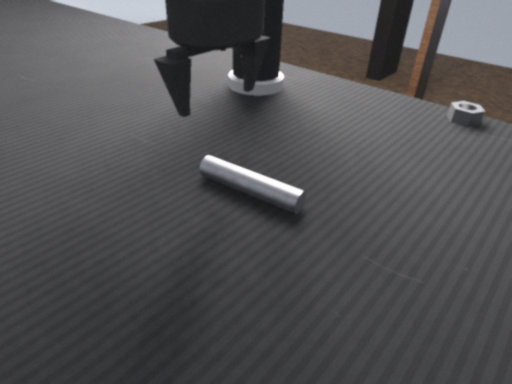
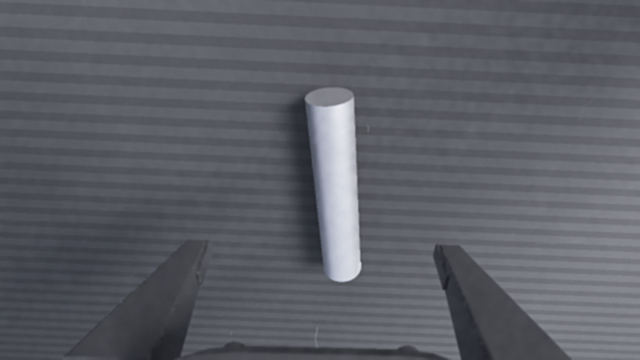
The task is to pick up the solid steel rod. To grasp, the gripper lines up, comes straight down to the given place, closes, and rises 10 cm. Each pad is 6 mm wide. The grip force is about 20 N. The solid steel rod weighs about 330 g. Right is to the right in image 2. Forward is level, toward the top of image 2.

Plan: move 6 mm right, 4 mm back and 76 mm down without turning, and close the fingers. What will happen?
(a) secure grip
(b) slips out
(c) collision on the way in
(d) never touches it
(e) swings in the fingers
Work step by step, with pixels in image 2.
Open fingertips: [262, 144] and [413, 147]
Their height above the table: 10 mm
Way in: clear.
The fingers overlap it by 12 mm from their tips.
Width at the pads: 21 mm
Once gripped, the pads press on it head-on.
Weight: about 330 g
Center of mass: [336, 194], 29 mm horizontally from the middle of where it's gripped
The pads can hold that.
Answer: a

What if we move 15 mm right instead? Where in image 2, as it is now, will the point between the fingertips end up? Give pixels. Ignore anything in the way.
[367, 248]
